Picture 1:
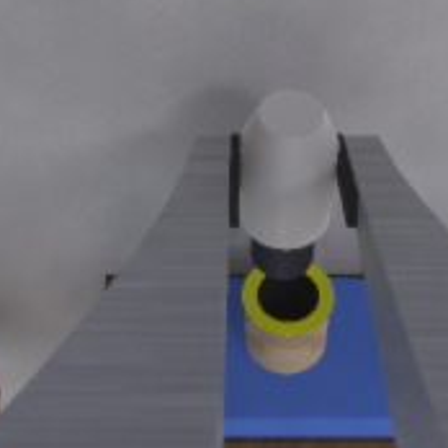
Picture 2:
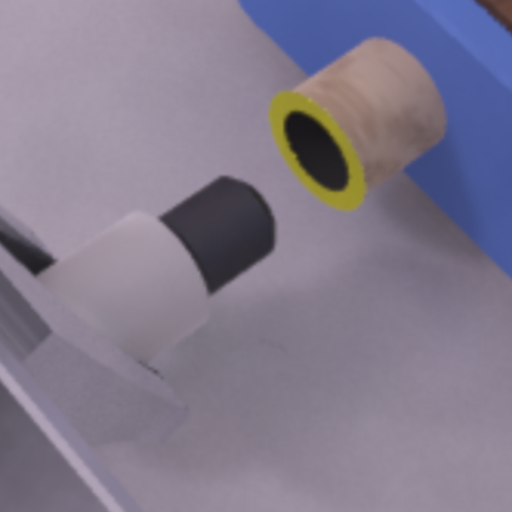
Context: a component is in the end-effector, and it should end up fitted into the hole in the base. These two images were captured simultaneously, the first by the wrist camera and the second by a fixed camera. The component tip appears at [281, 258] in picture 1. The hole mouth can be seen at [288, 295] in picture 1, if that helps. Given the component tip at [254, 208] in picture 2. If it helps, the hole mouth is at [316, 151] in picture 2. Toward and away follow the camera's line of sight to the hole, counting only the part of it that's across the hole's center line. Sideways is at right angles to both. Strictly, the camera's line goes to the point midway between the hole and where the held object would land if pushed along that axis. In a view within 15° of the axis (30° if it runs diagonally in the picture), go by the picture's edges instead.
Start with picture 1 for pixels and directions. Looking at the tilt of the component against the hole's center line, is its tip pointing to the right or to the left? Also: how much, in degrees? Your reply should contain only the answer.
left, 1°
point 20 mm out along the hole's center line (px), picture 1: [291, 231]
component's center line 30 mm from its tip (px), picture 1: [288, 150]
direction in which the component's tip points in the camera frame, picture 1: [-0.01, 0.69, 0.72]
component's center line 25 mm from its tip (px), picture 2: [95, 317]
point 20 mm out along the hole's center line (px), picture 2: [196, 234]
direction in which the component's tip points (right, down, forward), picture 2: [0.78, -0.46, 0.43]
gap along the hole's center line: 12 mm
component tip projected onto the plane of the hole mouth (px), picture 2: [324, 159]
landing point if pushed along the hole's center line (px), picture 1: [280, 294]
